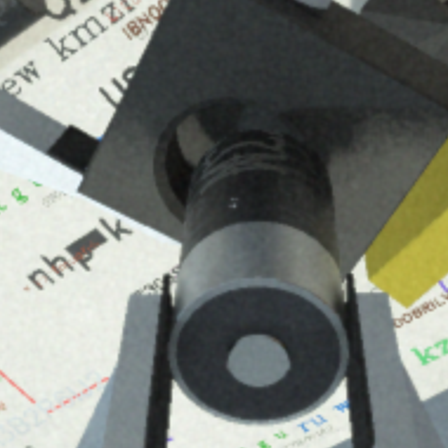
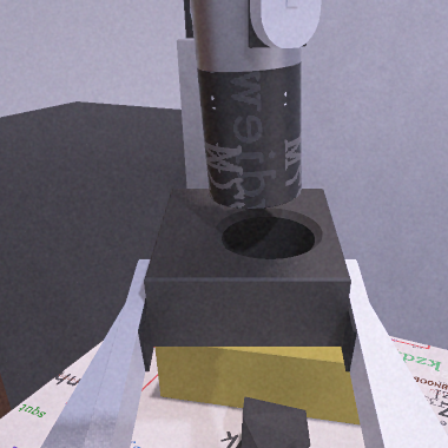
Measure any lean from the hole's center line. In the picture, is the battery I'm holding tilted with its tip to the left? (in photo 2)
No
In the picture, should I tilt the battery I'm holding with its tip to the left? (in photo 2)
Yes
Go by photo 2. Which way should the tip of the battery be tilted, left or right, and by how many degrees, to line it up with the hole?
Left, 3 degrees
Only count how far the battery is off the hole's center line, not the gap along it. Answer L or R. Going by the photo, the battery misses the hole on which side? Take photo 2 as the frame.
L
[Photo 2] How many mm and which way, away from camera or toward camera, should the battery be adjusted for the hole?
4.8 mm toward the camera.
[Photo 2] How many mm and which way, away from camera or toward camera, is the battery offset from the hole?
4.8 mm away from the camera.
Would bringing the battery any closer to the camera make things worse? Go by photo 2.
No
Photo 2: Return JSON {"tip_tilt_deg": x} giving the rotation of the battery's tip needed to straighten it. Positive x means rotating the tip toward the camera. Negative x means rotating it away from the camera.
{"tip_tilt_deg": -3}
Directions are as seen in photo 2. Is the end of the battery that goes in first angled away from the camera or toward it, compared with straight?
toward
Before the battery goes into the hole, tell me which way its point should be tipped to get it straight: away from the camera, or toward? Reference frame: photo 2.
Away
